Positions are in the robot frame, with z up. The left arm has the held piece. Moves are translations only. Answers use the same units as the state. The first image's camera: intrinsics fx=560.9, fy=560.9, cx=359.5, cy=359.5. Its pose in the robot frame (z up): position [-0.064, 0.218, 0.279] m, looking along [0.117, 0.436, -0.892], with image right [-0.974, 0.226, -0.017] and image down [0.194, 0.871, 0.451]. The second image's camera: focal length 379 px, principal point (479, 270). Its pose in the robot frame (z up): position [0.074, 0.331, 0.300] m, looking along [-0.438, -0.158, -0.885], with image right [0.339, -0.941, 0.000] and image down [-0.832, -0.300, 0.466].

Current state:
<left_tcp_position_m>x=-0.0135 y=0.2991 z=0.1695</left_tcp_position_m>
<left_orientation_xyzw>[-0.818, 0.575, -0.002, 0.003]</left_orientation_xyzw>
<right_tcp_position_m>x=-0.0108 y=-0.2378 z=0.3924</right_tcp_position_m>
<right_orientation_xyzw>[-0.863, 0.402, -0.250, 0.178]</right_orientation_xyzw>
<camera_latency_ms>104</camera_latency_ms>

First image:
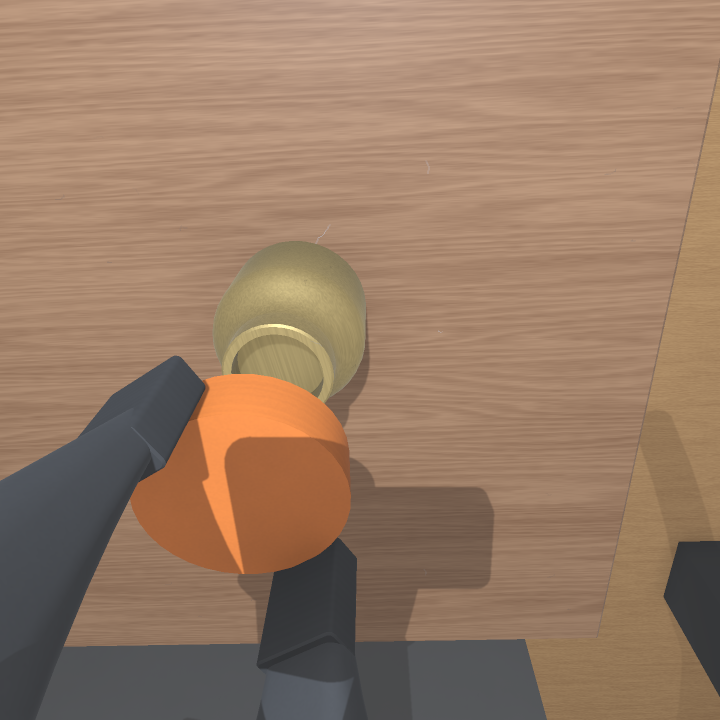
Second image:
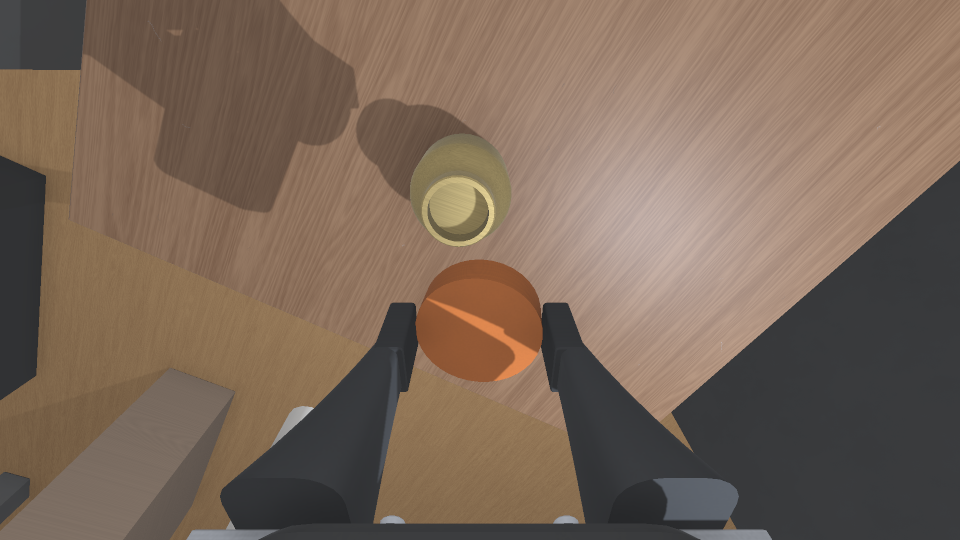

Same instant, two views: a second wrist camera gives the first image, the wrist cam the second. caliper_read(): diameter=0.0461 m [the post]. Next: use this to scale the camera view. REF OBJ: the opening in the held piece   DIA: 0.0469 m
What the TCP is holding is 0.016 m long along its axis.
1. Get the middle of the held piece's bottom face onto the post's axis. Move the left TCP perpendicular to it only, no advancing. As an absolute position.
x=-0.0023 y=0.3181 z=0.1695

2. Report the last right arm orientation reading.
[-0.863, 0.402, -0.250, 0.178]
